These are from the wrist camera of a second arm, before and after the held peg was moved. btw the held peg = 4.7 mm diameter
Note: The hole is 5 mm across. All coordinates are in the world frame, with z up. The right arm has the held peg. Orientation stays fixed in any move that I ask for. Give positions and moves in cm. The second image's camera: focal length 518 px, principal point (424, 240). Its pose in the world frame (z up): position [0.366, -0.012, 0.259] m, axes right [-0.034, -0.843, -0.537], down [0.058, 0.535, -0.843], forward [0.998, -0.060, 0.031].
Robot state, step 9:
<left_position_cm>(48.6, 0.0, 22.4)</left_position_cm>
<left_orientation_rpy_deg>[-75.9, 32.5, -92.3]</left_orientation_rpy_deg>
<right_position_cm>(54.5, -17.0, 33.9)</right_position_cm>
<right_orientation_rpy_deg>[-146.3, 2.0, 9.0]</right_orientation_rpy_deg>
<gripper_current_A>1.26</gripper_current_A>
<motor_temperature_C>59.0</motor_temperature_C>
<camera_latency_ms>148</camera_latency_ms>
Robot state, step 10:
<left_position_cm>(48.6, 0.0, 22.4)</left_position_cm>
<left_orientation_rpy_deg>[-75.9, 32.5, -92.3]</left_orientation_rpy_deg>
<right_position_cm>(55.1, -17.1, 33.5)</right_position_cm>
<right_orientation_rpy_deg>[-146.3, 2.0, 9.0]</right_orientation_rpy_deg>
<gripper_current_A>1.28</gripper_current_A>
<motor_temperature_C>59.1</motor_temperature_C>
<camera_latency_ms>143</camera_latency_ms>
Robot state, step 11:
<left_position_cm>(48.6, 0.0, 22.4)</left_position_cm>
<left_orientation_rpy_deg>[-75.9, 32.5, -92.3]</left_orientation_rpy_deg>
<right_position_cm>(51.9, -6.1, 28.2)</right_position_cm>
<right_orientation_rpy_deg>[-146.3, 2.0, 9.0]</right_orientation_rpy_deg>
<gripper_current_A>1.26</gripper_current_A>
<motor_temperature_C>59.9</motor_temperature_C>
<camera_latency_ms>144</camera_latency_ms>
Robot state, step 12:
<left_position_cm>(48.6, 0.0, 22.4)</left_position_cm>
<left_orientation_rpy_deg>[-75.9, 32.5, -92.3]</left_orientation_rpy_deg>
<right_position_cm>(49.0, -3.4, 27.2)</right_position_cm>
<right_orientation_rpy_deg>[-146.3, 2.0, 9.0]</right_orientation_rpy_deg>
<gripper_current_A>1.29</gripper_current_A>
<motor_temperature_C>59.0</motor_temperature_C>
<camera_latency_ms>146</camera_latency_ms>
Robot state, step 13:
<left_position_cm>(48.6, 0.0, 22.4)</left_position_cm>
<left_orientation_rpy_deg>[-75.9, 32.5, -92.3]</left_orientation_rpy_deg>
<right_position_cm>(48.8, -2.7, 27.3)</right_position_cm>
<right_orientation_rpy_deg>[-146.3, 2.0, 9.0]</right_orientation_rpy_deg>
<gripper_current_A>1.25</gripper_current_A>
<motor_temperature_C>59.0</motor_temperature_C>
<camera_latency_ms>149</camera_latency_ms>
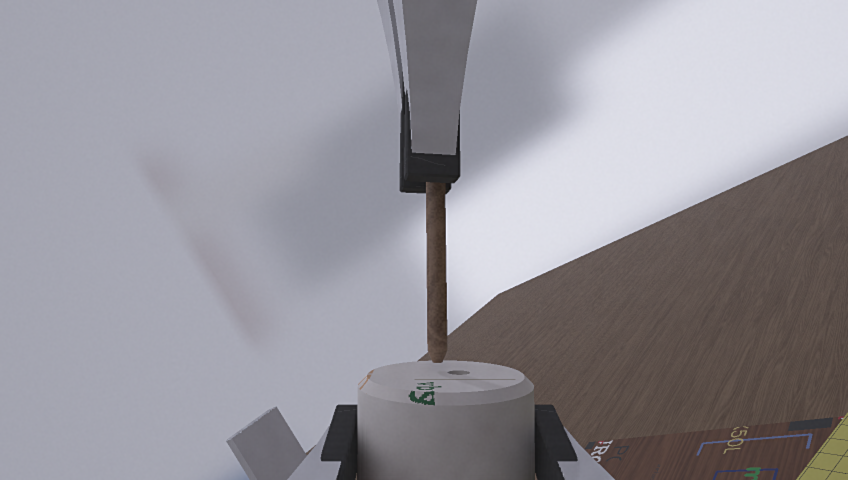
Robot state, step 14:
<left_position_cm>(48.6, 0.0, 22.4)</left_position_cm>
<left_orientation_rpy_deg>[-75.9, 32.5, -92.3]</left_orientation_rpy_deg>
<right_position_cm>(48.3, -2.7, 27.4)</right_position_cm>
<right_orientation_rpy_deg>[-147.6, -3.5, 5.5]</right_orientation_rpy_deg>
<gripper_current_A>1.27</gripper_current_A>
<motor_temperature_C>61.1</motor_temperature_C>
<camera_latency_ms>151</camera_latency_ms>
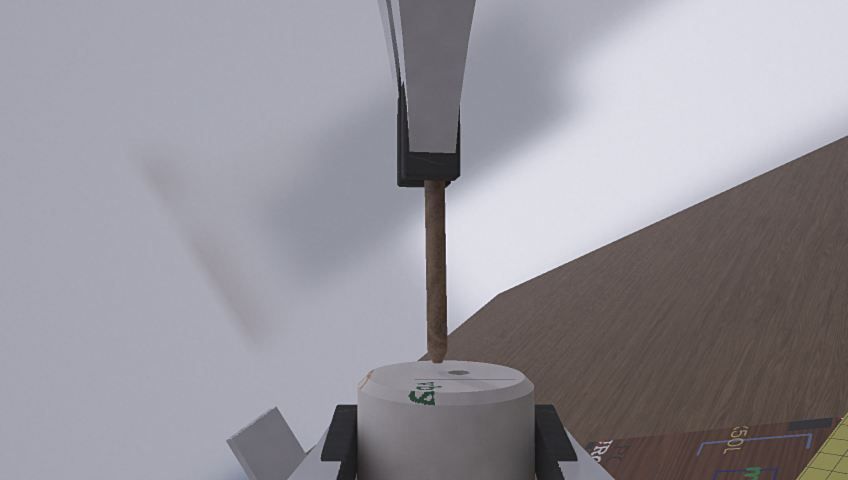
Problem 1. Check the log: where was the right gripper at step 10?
(55.1, -17.1, 33.5)
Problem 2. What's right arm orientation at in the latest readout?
[-147.6, -3.5, 5.5]
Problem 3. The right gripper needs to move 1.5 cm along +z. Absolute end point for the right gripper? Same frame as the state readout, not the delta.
(48.3, -2.7, 28.9)
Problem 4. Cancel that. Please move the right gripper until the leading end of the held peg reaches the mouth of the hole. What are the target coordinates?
(48.0, -3.0, 27.0)
